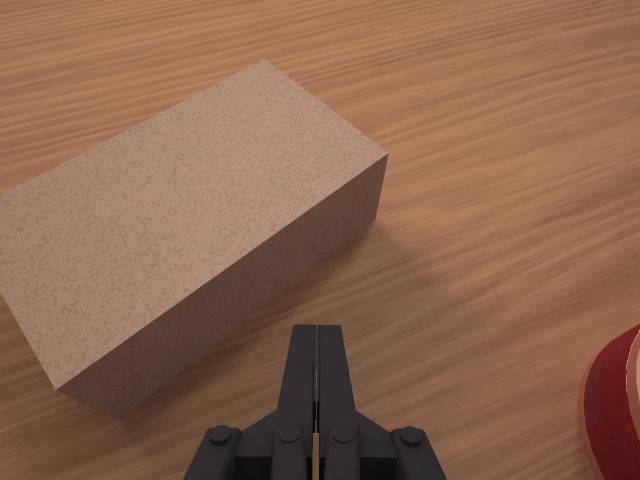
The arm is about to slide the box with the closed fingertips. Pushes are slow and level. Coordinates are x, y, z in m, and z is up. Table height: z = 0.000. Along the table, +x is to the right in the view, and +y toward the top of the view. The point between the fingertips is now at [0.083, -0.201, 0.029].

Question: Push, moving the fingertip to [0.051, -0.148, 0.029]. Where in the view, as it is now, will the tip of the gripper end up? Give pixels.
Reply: [235, 208]

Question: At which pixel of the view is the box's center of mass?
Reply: [199, 218]

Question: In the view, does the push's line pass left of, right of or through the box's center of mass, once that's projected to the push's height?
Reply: Right of it

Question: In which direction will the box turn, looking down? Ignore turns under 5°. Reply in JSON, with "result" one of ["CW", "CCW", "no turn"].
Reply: {"result": "CCW"}
